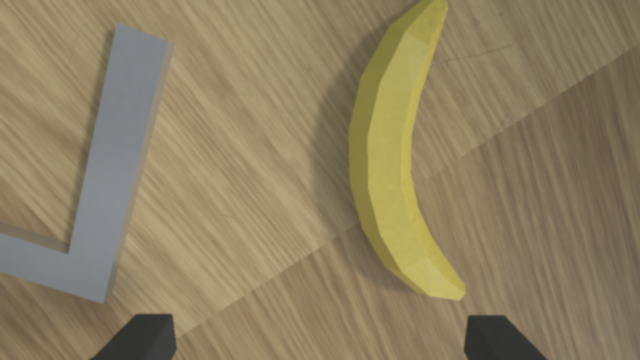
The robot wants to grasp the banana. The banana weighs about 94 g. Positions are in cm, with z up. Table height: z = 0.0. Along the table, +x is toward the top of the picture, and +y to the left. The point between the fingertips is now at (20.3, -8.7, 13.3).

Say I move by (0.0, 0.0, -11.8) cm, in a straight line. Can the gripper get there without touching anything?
No
